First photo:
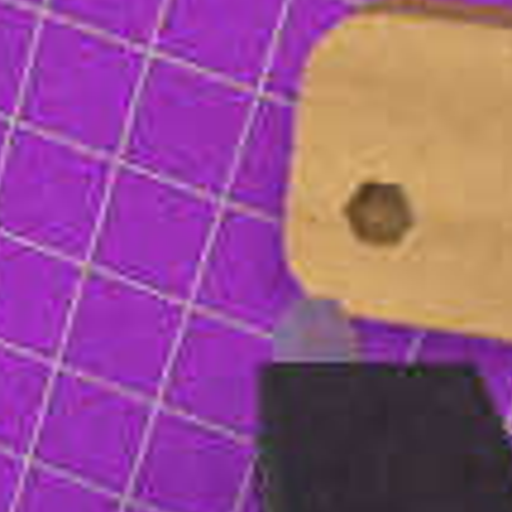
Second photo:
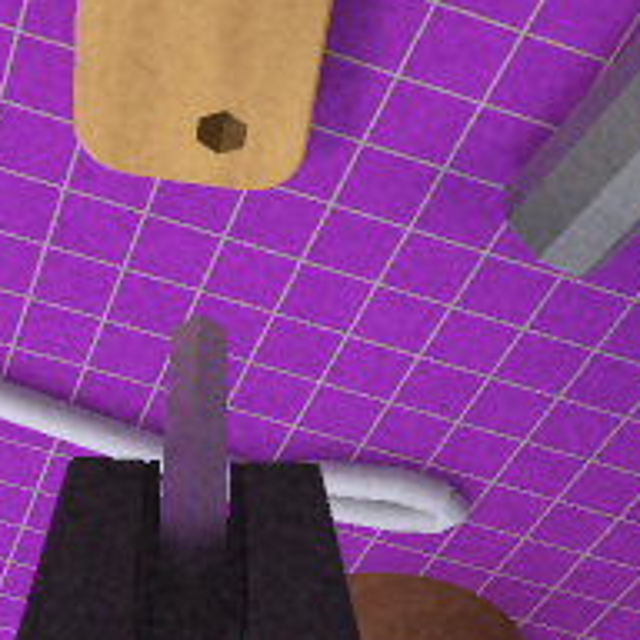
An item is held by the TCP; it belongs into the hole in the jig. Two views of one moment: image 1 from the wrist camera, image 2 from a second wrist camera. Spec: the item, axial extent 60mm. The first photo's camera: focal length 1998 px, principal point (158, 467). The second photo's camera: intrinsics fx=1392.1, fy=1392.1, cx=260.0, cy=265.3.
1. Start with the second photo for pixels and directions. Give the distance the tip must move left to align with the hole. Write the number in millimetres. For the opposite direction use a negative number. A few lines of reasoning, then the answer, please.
Tip at (199, 339), hole at (221, 132)
Gap along the axis ≈ 40.3 mm
Pushed straight in, it lands at (229, 132)
Its miss has a component of 8.1 px right
Scale that way ≈ 7.07 px/mm
Offset = 8.1 / 7.07 = 1.1 mm
Answer: +1.1

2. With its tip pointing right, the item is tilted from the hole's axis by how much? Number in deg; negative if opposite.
-3

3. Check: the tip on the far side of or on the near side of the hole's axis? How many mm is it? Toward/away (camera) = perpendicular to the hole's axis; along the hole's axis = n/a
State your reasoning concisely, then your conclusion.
The second photo: tip at (199, 339), hole at (221, 132)
The first photo: tip at (312, 329), hole at (379, 214)
Let g be the gap along the axis, d the offset away from the second photo's camera, and s the offset to the right in the second photo
s ≈ 1.1 mm
In the second photo it looks 25.0 mm out along the axis: 0.63 g + 0.78 d = 25.0
In the first photo it looks 0.8 mm across the axis (right is positive): -0.91 d + 0.42 s = 0.8
Solving: g = 40.1 mm, d = -0.4 mm
Answer: 0.4 mm to the near side

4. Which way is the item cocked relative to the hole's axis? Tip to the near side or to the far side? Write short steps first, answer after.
Tip at (199, 339)
30 mm back along its center line: (194, 497)
If it were straight, that would be at (168, 547)
The difference has a component of 44.8 px to the near side
At about 5.69 px/mm, that's 44.8 / 5.69 = 7.9 mm
Its back end leans asin(7.9 / 30) = 15° that way, so its tip points to the far side
Answer: far side
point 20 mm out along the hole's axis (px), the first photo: (348, 260)
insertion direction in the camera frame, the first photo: [0.26, -0.34, 0.90]
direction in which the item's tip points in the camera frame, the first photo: [0.00, -0.44, 0.90]
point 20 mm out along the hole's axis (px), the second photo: (206, 227)
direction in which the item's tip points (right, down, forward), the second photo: [-0.02, -0.49, 0.87]
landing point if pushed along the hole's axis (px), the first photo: (381, 224)

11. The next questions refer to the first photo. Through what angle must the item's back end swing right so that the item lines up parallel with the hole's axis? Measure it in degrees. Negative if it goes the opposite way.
-15

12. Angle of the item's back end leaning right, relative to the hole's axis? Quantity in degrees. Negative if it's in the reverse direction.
+15
